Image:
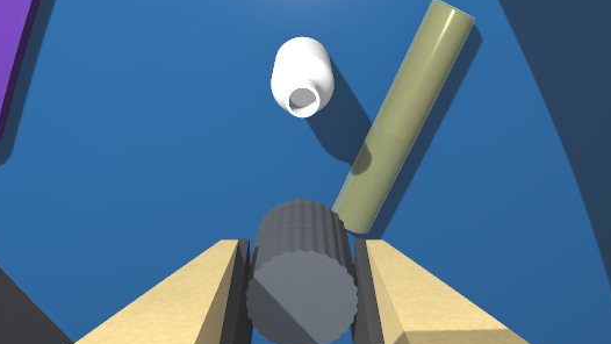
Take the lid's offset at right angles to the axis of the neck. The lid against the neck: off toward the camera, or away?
away

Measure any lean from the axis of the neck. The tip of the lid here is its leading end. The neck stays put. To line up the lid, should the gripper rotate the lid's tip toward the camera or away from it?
Rotate the tip 5° toward the camera.

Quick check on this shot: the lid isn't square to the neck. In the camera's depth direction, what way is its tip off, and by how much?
Away from the camera, 5°
